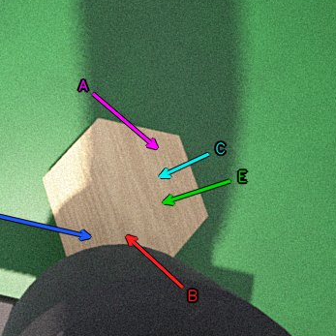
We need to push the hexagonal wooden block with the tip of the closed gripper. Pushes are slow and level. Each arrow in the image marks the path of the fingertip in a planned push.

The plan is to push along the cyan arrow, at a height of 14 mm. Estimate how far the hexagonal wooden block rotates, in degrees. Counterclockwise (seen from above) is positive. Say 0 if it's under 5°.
0

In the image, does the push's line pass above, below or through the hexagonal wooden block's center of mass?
Through it

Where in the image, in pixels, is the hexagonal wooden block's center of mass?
[120, 196]

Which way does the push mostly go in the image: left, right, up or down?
left

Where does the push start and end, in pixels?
From [207, 154] to [161, 176]
